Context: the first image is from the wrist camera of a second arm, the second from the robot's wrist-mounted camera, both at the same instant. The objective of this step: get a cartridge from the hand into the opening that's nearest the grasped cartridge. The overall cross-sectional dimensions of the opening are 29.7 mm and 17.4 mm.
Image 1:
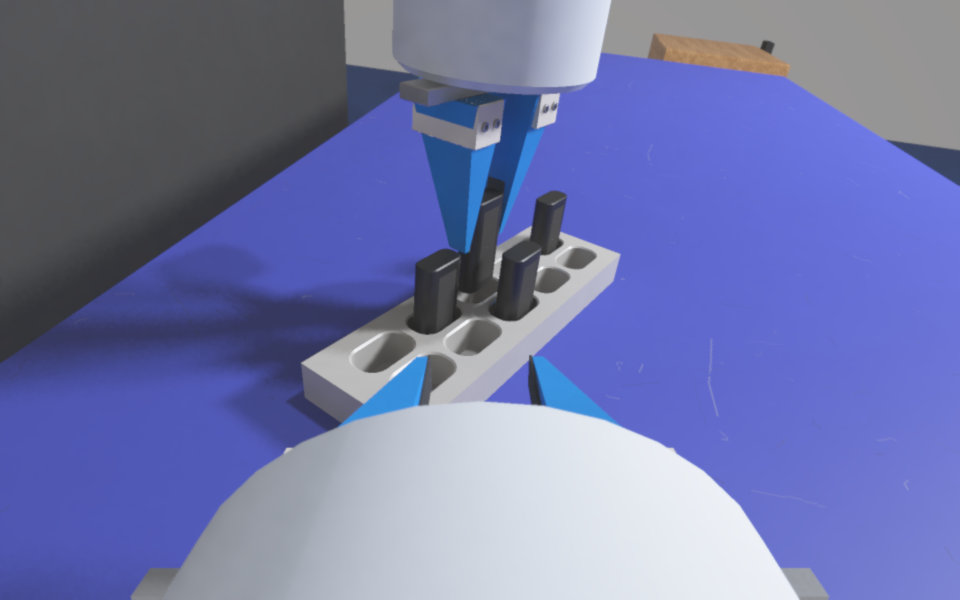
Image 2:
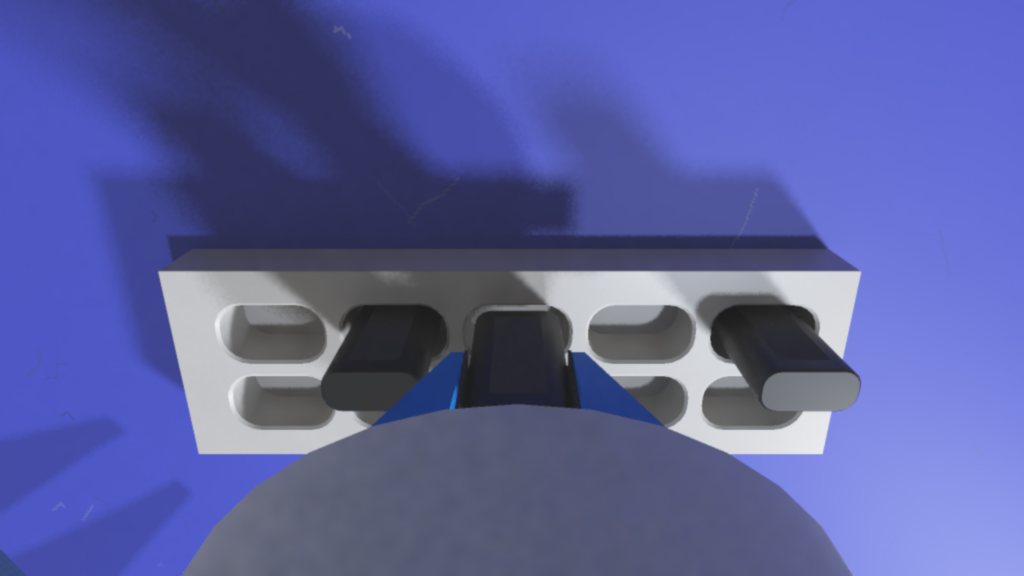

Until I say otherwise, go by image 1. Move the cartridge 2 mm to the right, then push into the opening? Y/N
Yes. It's already straight, so go ahead.

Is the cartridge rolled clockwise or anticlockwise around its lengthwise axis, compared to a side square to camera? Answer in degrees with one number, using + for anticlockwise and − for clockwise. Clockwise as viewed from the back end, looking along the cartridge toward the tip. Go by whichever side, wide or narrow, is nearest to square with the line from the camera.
-33
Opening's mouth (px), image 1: [477, 288]
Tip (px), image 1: [474, 283]
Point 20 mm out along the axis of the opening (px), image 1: [481, 254]
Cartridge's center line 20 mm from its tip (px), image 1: [477, 249]
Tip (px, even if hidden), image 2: [517, 328]
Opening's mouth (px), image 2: [517, 334]
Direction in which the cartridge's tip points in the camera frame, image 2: [0.00, -0.37, 0.93]
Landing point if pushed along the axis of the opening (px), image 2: [517, 326]
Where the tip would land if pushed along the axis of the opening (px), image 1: [473, 286]
